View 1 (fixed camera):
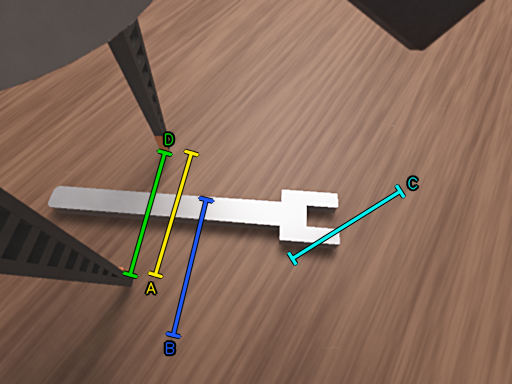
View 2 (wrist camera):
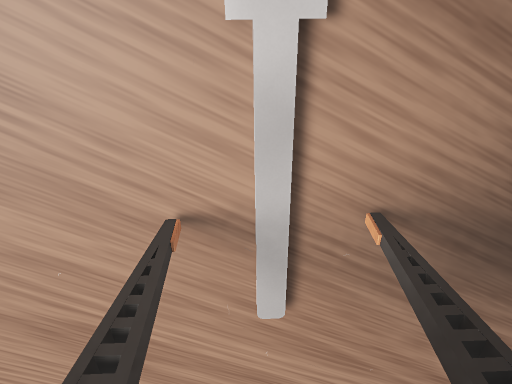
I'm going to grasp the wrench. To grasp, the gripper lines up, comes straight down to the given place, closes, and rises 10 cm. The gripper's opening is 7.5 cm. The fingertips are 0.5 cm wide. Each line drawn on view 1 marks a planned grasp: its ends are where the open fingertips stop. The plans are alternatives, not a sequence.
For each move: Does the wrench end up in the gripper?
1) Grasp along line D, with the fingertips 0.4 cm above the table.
Yes.
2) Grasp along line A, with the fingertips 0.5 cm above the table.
Yes.
